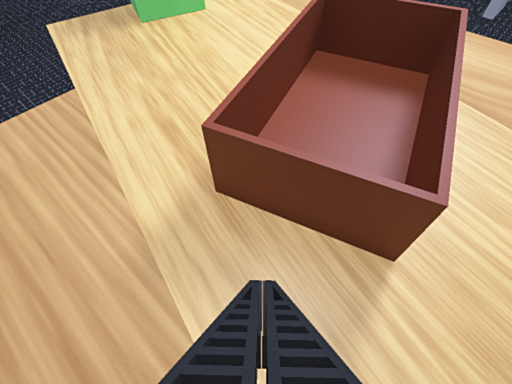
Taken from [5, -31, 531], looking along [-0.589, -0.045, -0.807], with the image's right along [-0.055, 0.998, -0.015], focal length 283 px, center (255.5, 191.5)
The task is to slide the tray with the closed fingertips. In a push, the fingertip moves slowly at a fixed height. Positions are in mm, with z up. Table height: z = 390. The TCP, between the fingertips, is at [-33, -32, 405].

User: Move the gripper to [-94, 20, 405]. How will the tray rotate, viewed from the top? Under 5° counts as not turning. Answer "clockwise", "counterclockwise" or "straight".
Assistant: counterclockwise
